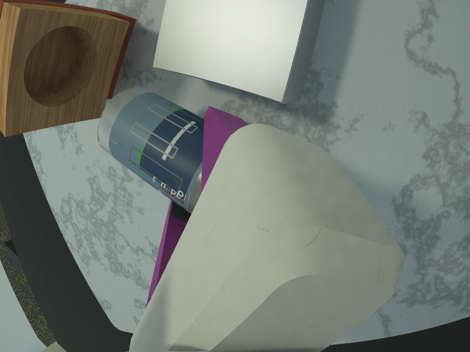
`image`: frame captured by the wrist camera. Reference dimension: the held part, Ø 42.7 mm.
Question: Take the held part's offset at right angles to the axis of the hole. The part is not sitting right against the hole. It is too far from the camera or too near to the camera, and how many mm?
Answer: Too far from the camera, by 27.5 mm.
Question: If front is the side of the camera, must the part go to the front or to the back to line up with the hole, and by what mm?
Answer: To the front, 27.5 mm.
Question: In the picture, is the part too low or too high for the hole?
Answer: It's too low in the picture.
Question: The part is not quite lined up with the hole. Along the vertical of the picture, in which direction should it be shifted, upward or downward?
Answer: Upward
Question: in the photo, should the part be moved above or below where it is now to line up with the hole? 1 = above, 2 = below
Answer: 1
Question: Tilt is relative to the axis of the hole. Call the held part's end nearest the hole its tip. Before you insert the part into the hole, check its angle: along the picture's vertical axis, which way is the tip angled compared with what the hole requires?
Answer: Down
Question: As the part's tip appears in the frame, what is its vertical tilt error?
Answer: Tip tilted down
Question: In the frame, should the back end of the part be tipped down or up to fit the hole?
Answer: down
